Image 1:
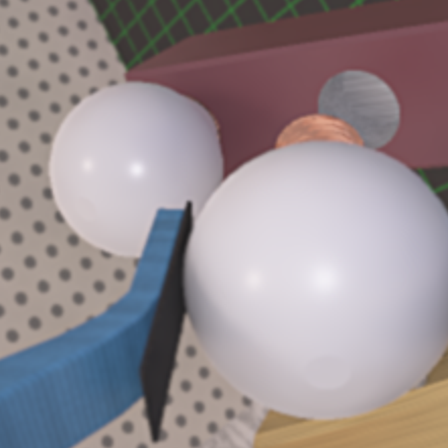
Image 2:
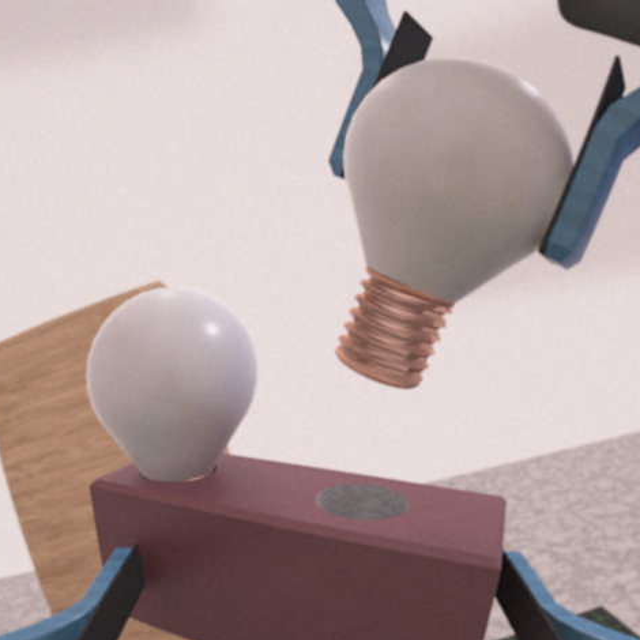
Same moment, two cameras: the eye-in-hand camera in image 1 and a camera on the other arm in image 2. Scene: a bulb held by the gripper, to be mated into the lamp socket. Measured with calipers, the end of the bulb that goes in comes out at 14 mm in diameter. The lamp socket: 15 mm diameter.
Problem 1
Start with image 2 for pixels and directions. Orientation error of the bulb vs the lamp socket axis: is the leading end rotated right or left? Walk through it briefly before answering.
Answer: Leading end at [377, 368]
30 mm back along its center line: [453, 178]
If it were straight, that would be at [383, 170]
The difference has a component of 67.7 px right
At about 7.18 px/mm, that's 67.7 / 7.18 = 9.4 mm
Its rear end leans asin(9.4 / 30) = 18° that way, so its leading end points left
Answer: Left
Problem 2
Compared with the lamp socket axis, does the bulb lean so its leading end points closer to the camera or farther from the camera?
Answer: Farther
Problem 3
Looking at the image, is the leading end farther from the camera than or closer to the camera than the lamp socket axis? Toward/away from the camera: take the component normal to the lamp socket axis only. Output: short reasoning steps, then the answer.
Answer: Image 2: leading end at [377, 368], lamp socket at [362, 500]
Image 1: leading end at [319, 155], lamp socket at [358, 111]
Let g be the gap along the axis, d the offset away from image 2's camera, and s the offset to the right in image 2
s ≈ 1.0 mm
In image 2 it looks 19.6 mm out along the axis: 0.93 g + 0.38 d = 19.6
In image 1 it looks -0.2 mm across the axis (right is positive): -0.91 d + 0.42 s = -0.2
Solving: g = 20.8 mm, d = 0.7 mm
Answer: Farther
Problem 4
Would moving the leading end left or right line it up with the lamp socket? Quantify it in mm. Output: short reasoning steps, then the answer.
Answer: Leading end at [377, 368], lamp socket at [362, 500]
Gap along the axis ≈ 20.9 mm
Pushed straight in, it lands at [369, 499]
Its miss has a component of 6.4 px right
Scale that way ≈ 6.27 px/mm
Offset = 6.4 / 6.27 = 1.0 mm
Answer: 1.0 mm left
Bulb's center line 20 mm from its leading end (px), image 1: [322, 224]
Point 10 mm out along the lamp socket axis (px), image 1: [339, 133]
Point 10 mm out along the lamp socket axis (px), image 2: [366, 439]
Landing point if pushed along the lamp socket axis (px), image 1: [361, 106]
